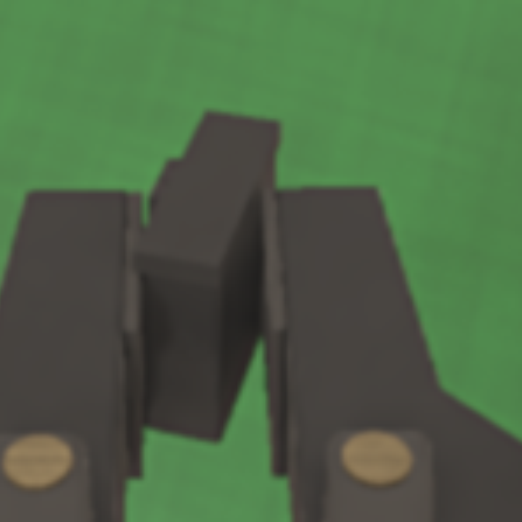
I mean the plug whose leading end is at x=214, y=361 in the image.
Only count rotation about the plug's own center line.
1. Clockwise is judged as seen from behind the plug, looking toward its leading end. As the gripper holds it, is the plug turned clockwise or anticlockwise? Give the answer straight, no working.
Clockwise
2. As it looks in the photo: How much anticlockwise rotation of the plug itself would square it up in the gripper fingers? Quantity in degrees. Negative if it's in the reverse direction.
+17
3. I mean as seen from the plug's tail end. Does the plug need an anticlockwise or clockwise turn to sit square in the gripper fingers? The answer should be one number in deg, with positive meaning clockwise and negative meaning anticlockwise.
-17
